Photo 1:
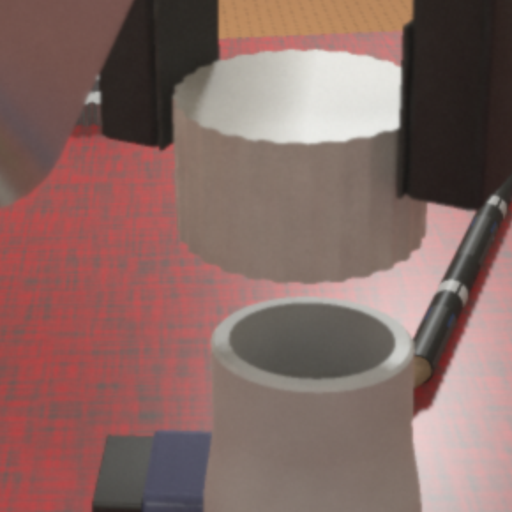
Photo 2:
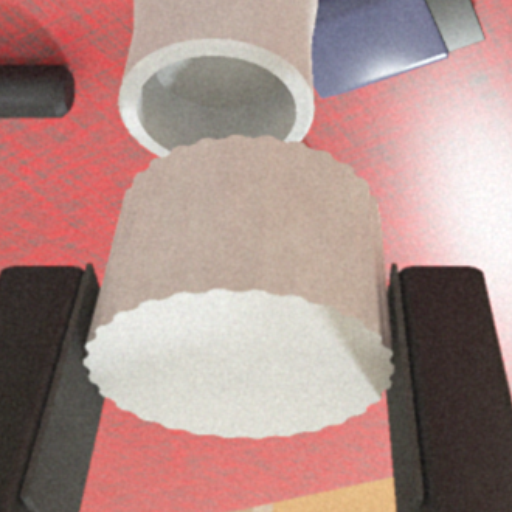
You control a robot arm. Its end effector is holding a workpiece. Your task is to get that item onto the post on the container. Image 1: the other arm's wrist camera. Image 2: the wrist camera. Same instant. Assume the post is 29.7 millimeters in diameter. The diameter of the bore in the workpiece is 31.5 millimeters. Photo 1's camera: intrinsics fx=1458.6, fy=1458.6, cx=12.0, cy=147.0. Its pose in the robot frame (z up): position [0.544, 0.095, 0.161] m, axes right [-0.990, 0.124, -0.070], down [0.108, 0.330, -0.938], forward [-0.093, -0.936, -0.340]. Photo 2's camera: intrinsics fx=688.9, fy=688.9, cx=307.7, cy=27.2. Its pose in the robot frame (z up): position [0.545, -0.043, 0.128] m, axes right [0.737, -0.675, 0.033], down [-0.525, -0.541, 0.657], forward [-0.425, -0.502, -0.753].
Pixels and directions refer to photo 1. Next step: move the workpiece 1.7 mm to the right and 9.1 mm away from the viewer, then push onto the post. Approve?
Not yet. That move goes the wrong way. Tilt the workpiece's tail end 3° away from the viewer, pivoting on its leading end. Shift the workpiece 1.7 mm to the right and 9.1 mm toward the viewer. Then push it straight on.
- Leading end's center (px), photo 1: (299, 225)
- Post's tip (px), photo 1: (311, 338)
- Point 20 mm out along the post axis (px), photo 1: (311, 214)
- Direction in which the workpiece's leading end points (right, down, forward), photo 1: [0.07, 0.92, 0.40]
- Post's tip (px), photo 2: (217, 113)
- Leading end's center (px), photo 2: (252, 222)
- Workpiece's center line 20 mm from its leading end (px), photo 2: (241, 361)
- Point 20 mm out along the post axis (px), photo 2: (207, 228)
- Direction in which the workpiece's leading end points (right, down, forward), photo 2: [0.00, -0.62, 0.79]
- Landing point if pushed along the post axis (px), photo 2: (254, 144)
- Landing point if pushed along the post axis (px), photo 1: (299, 311)
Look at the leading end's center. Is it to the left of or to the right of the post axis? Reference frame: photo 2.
Right
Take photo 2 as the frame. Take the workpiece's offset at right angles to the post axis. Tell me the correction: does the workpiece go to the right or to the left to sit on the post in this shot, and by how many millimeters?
To the left, 6.1 millimeters
